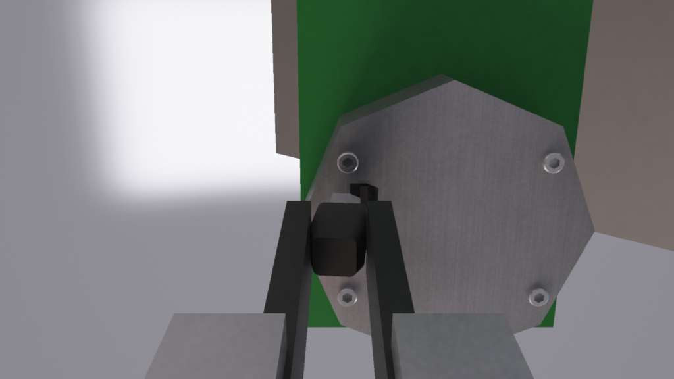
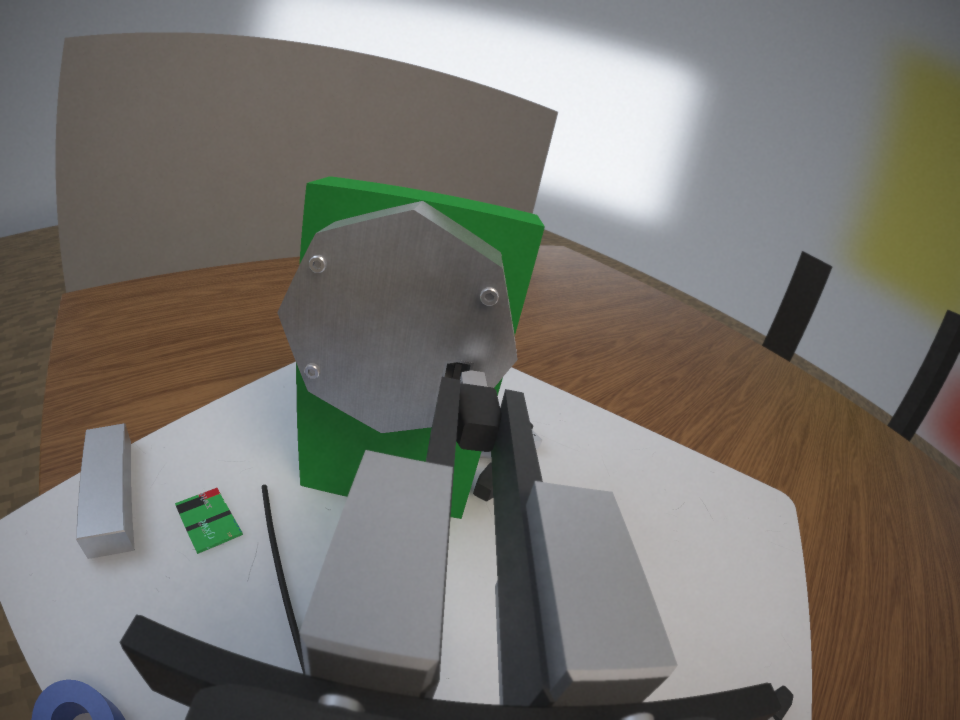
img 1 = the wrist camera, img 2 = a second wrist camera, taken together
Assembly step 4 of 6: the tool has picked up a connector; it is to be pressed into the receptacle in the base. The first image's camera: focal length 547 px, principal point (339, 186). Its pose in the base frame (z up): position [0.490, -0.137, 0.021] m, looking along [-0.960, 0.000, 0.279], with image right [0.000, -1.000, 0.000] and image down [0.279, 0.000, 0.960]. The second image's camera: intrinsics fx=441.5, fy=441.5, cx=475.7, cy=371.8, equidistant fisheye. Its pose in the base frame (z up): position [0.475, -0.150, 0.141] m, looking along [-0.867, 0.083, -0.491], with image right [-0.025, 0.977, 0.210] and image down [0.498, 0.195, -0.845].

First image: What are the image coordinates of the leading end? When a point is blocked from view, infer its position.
(346, 207)
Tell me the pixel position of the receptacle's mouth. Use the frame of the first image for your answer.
(363, 198)
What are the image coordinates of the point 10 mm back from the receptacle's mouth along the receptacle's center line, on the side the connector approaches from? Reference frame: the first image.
(365, 209)
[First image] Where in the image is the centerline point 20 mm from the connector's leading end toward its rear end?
(339, 237)
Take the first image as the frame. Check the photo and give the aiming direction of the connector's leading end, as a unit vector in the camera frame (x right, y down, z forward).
[0.10, -0.31, 0.95]
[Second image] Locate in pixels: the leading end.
(470, 380)
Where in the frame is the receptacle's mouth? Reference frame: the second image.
(456, 373)
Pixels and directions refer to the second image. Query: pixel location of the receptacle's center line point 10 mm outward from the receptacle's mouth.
(454, 389)
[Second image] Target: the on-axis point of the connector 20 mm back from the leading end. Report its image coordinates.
(475, 415)
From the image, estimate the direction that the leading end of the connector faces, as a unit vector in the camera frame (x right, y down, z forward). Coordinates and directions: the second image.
[-0.08, -0.48, 0.87]
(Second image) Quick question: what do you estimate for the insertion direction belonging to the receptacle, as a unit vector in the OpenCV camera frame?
[0.03, -0.50, 0.87]
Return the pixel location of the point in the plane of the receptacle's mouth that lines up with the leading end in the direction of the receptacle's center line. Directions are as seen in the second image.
(471, 373)
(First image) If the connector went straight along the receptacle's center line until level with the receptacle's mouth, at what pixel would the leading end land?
(346, 201)
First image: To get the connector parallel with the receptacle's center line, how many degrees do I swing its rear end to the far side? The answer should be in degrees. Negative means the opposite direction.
-1
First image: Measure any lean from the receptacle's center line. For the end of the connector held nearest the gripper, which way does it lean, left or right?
left
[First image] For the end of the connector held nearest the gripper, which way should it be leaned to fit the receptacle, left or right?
right
